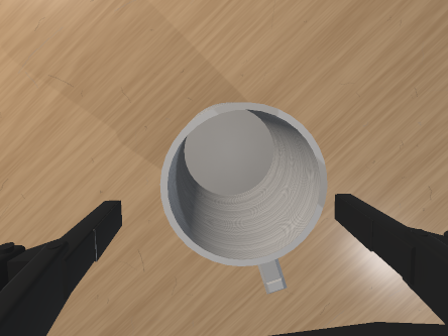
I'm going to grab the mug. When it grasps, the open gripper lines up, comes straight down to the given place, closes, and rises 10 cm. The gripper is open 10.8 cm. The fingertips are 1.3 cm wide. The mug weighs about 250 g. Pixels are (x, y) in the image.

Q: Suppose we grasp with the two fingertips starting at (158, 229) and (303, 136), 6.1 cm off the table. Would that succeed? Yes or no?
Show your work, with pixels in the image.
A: Way in: clear.
The fingers overlap it by 3.6 cm from their tips.
Width at the pads: 8.2 cm
Once gripped, the pads press on it head-on.
Weight: about 250 g
Center of mass: (236, 169), 0.1 cm horizontally from the middle of where it's gripped
The pads can hold that.
Answer: Yes
